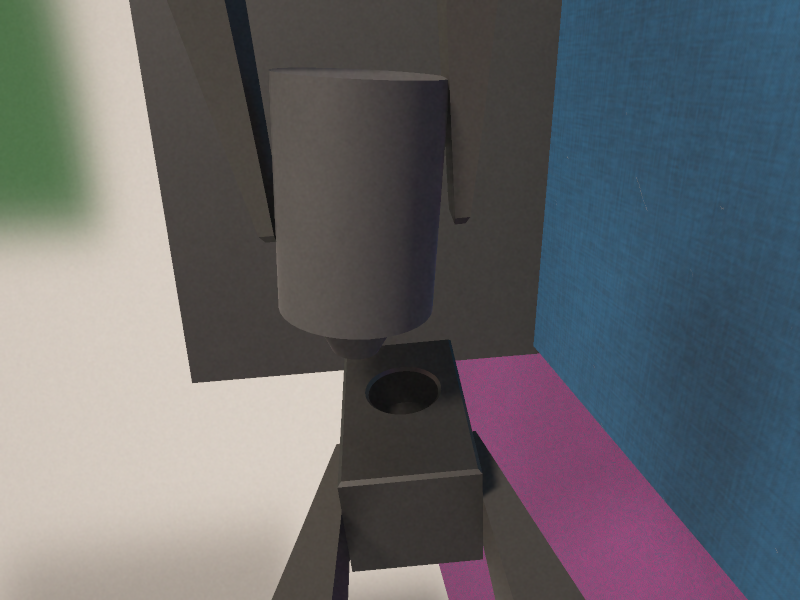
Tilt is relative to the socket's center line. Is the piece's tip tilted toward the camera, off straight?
Yes.

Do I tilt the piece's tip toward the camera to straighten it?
No.

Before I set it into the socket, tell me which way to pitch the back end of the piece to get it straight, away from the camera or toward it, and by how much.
Toward the camera by 4°

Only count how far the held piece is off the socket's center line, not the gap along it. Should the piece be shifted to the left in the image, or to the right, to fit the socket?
It should be shifted to the right.

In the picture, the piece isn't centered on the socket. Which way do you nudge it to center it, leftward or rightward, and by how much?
Rightward, 8.6 mm

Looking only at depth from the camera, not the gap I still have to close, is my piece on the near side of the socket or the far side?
It's on the near side.

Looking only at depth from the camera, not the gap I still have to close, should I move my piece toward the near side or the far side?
Toward the far side.

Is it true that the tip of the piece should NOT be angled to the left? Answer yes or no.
yes

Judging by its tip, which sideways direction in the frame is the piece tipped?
Left

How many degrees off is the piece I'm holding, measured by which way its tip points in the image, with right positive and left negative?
-7°
